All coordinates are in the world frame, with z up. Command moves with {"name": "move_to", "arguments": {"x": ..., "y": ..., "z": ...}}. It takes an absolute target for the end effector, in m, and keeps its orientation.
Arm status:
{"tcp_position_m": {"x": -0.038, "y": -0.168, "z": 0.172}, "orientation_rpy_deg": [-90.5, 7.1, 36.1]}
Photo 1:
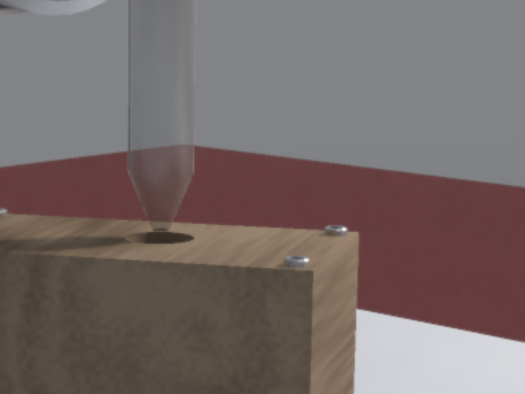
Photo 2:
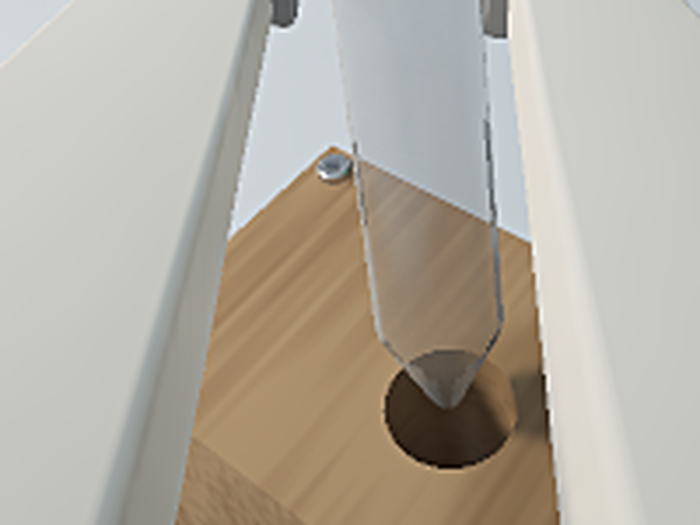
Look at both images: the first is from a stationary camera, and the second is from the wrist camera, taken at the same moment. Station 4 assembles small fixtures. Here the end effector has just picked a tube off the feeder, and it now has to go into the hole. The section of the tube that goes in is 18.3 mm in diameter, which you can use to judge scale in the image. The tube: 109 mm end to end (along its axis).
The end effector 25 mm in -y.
{"name": "move_to", "arguments": {"x": -0.038, "y": -0.193, "z": 0.172}}
